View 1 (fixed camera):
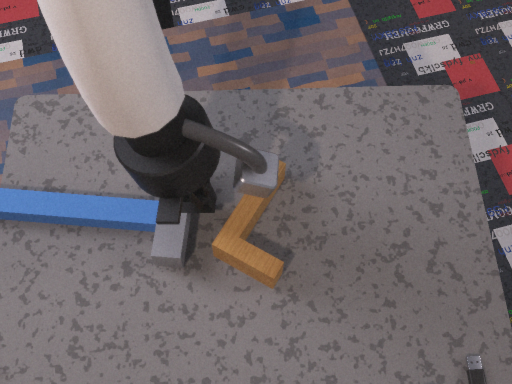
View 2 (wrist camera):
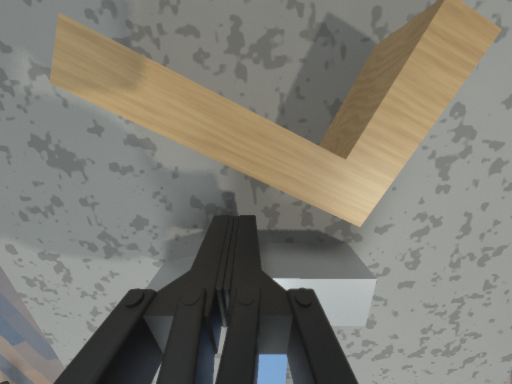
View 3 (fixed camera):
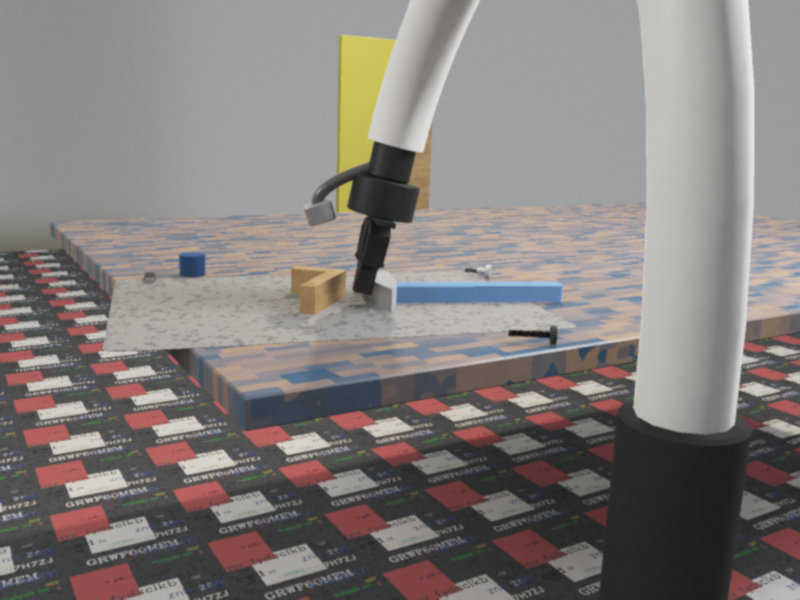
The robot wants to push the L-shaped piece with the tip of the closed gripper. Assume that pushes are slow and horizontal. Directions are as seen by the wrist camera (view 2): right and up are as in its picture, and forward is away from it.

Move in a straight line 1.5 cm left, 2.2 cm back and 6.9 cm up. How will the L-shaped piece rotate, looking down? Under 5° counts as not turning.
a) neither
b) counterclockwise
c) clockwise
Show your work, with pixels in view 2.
The push goes from (236, 233) to (188, 57).
In view 2, it goes mostly up.
The center of mass is at (280, 127).
The push's line passes left of the center of mass.
Pushing up, left of the center of mass, turns it clockwise.
Answer: c

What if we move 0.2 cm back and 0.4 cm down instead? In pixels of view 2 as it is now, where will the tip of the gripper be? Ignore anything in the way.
(235, 242)

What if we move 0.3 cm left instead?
(230, 233)

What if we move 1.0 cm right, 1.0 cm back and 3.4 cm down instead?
(257, 316)

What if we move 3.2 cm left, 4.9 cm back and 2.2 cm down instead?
(69, 383)

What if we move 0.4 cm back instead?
(235, 235)
